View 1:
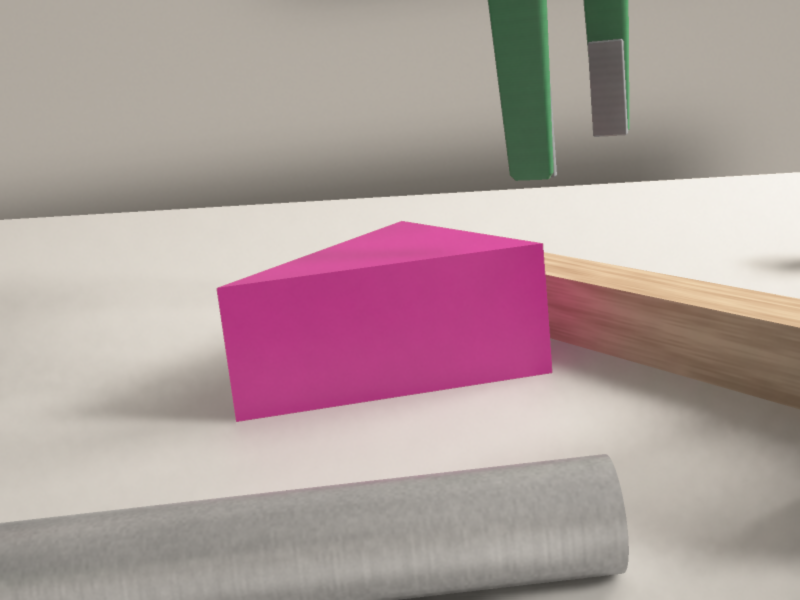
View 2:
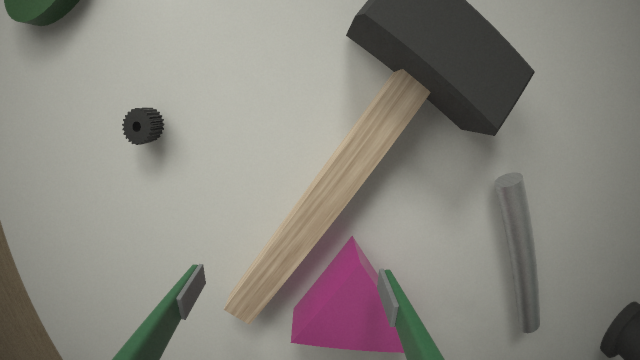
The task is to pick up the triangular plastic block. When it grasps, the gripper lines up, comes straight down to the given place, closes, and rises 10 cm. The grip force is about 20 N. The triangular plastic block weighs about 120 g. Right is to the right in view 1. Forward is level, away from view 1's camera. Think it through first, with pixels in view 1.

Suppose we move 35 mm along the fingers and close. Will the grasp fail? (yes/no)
Open fingertips: (545, 296) and (615, 232)
Their height above the table: 26 mm
Way in: clear.
The fingers overlap it by 15 mm from their tips.
They only catch its edge, so the first finger pushes it aside.
Answer: yes
